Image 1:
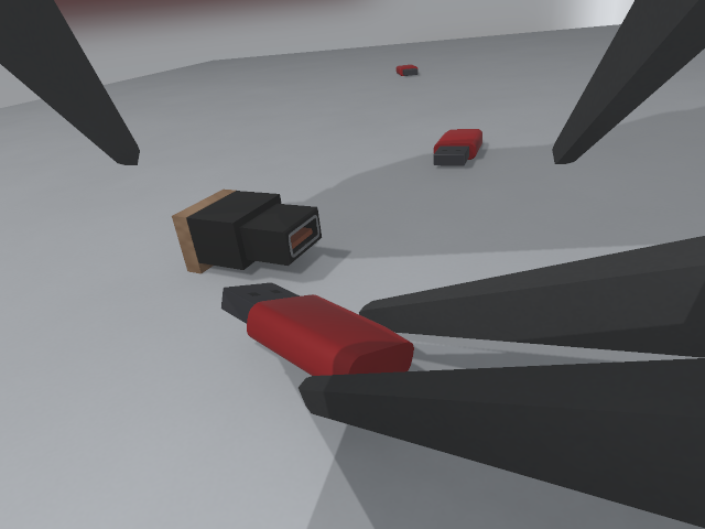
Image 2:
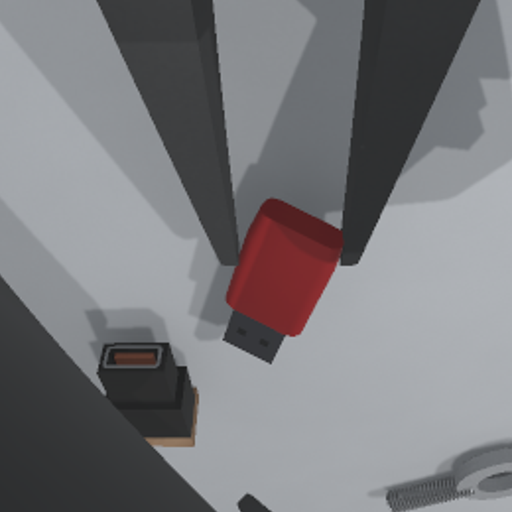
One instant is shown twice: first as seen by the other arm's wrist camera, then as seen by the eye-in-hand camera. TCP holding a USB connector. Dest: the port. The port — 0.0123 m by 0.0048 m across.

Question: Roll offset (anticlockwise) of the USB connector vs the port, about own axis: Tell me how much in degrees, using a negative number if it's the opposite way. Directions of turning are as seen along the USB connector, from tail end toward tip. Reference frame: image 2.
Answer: -21
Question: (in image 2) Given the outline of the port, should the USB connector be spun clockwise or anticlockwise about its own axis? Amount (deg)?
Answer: 21° anticlockwise
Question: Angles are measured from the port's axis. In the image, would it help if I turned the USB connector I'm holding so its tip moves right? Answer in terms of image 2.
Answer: Yes
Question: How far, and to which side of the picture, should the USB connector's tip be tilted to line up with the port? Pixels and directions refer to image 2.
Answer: 17° to the right
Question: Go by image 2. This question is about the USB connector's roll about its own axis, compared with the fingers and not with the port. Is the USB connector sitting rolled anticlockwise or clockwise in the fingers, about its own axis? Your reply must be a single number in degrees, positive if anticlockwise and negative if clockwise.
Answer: -21
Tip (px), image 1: (247,294)
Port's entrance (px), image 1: (304,235)
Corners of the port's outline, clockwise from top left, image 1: (289,236), (315,217), (318,234), (293,254)
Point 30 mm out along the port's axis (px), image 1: (418,248)
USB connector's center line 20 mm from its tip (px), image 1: (312,329)
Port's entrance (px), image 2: (132,356)
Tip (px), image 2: (250,346)
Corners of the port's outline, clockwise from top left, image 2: (109,348), (159,348), (156,365), (105,365)
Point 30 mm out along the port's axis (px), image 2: (97,264)
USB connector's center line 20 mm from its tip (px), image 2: (275,285)
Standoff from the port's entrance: 3 mm
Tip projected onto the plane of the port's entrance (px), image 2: (250,353)
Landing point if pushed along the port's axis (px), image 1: (235,292)
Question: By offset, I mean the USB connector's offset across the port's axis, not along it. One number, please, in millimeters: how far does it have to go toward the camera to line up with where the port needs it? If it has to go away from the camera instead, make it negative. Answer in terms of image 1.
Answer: -23 mm
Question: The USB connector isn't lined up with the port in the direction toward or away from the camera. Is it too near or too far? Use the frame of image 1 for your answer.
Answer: Too near
